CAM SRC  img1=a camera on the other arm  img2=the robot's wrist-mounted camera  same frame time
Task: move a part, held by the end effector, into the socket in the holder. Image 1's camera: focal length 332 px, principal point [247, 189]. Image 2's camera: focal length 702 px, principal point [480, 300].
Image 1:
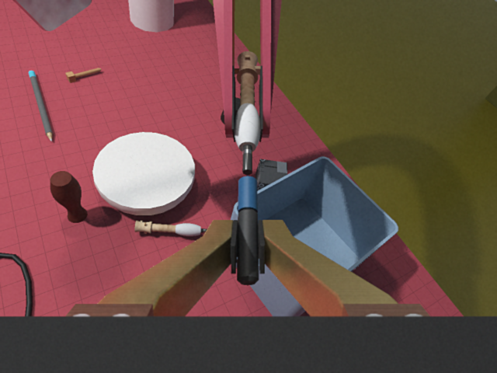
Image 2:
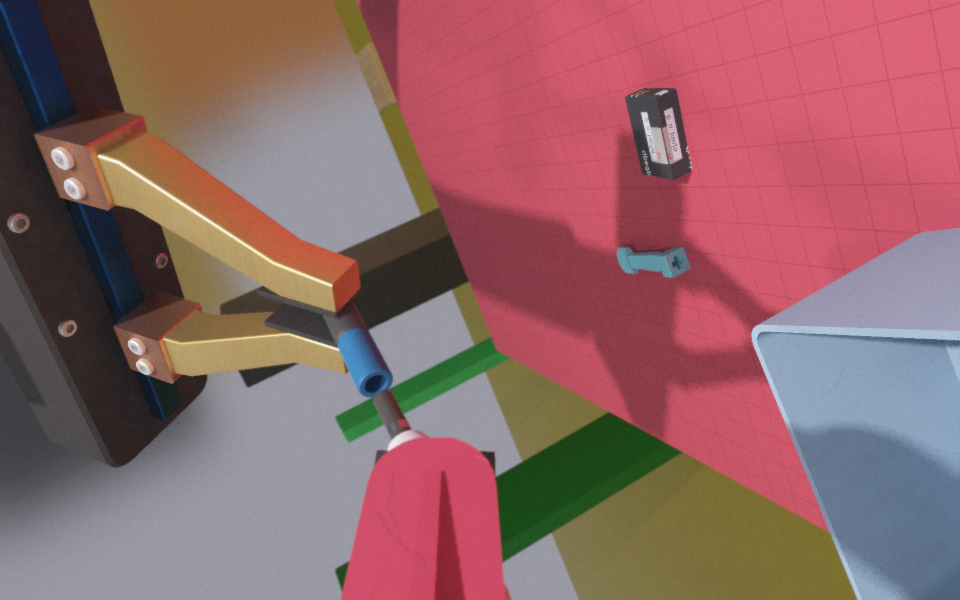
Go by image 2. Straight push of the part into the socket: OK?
Yes. It's lined up and straight, so push it straight in.
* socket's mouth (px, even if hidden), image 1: [247, 180]
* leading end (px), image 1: [247, 172]
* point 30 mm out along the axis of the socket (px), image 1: [247, 129]
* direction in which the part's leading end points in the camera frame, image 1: [0.00, 0.84, -0.54]
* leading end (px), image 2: [382, 397]
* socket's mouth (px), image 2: [376, 384]
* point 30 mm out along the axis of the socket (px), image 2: [427, 486]
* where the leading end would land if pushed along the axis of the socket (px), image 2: [375, 383]
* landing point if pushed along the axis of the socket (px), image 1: [247, 180]
